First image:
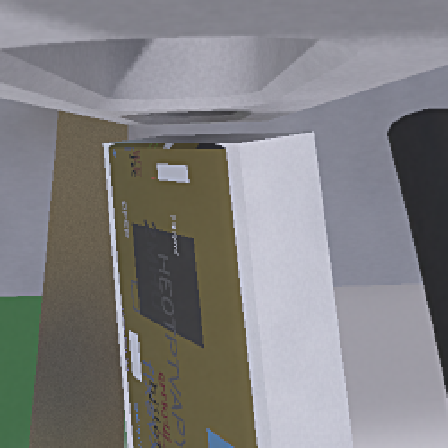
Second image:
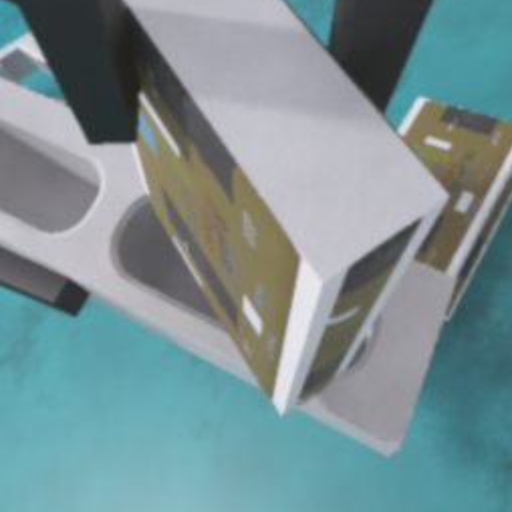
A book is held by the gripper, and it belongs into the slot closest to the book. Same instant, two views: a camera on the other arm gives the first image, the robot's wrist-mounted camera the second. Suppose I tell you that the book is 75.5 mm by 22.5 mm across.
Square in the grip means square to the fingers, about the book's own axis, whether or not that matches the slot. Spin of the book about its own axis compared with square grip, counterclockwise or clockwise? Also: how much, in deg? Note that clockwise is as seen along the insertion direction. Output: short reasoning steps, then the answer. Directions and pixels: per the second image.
Across its tip, its midline runs from (207, 293) to (268, 253)
Square in the fingers, that would run from (202, 274) to (274, 271)
So it's rolled about 31° counterclockwise
=> 31° counterclockwise
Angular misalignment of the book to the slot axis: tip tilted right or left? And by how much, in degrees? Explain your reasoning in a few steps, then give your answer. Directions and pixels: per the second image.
Tip at (238, 272)
50 mm back along its center line: (236, 205)
If it were straight, that would be at (218, 213)
The difference has a component of 19.7 px right
At about 4.46 px/mm, that's 19.7 / 4.46 = 4.4 mm
Its tail end leans asin(4.4 / 50) = 5° that way, so its tip points left
=> 5° left
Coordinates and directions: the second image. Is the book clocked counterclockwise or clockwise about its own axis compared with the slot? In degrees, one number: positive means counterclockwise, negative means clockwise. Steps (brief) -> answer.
Across its tip, its midline runs from (207, 293) to (268, 253)
Matched to the slot, that would run from (221, 306) to (254, 241)
So it's rolled about 31° clockwise
=> -31
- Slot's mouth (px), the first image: (190, 118)
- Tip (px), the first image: (191, 138)
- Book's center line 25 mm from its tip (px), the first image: (201, 235)
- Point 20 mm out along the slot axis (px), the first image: (193, 195)
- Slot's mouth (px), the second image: (240, 278)
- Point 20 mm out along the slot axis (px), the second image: (233, 258)
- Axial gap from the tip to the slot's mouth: 5.3 mm
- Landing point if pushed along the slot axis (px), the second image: (240, 277)
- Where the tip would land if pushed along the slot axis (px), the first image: (190, 118)
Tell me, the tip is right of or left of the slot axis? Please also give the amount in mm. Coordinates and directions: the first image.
0.1 mm right
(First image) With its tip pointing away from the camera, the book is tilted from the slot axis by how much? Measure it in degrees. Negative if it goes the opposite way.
-3
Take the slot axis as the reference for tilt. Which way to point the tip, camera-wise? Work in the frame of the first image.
Away from the camera.
